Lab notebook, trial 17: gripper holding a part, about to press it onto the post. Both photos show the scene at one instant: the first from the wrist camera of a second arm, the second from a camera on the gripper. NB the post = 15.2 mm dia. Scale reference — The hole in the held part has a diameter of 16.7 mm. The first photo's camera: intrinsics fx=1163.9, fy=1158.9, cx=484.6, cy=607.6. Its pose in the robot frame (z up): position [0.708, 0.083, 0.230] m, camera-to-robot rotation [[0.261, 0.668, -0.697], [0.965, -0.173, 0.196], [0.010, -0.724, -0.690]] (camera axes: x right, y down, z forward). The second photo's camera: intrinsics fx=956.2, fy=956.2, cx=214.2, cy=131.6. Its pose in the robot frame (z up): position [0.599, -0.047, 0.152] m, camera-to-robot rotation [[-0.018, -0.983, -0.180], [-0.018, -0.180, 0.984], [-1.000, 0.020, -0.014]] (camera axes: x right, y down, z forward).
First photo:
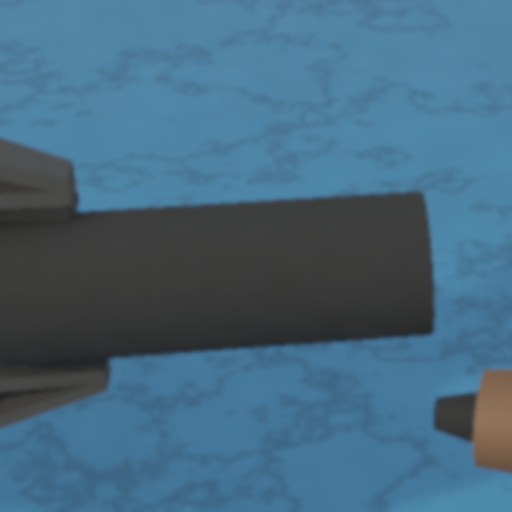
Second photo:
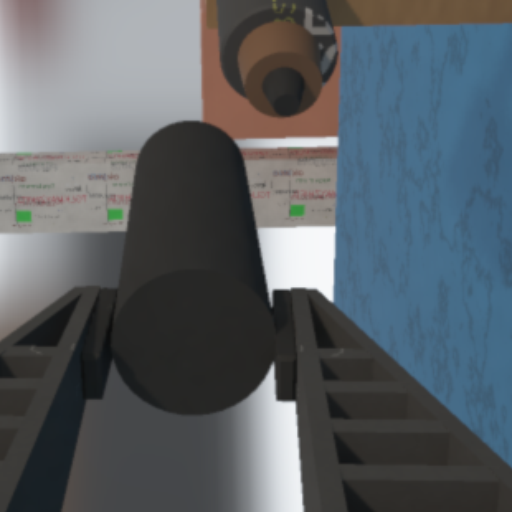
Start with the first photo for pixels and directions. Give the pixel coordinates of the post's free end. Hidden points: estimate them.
(436, 413)

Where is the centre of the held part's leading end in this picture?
(427, 264)

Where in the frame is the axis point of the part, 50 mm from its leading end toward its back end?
(55, 288)

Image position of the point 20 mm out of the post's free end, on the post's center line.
(297, 399)

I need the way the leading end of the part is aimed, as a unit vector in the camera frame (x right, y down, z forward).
[0.99, -0.10, 0.10]

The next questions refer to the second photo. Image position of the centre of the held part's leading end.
(190, 172)

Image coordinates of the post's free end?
(286, 105)

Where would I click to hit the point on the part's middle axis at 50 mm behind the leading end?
(193, 311)

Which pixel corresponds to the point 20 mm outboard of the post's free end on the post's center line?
(297, 177)

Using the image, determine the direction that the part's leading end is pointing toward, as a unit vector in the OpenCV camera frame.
[-0.03, -0.30, 0.95]

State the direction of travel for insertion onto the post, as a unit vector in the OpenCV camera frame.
[-0.02, -0.57, 0.82]

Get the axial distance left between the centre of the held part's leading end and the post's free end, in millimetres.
3.1 mm

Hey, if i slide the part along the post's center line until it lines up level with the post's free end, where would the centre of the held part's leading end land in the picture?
(190, 162)

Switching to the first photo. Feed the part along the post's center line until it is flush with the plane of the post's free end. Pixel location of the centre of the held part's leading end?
(449, 266)

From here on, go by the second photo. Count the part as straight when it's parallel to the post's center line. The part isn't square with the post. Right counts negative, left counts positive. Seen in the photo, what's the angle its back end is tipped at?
-2°

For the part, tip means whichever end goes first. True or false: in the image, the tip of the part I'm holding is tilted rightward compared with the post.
False

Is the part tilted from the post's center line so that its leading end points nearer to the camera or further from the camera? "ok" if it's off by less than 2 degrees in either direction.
Further

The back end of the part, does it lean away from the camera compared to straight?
No

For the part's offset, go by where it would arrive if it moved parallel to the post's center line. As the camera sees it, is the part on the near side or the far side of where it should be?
the far side

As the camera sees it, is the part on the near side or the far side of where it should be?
the far side

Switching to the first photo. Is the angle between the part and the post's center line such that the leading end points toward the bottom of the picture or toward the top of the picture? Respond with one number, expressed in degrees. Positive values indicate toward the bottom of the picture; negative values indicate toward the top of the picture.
-9

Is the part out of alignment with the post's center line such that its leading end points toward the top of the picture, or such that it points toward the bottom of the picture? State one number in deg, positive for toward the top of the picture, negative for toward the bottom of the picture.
9

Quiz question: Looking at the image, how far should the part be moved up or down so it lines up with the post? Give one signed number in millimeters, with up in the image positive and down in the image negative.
-20.1 mm

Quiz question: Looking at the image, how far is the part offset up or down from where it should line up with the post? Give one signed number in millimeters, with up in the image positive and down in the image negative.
+20.1 mm
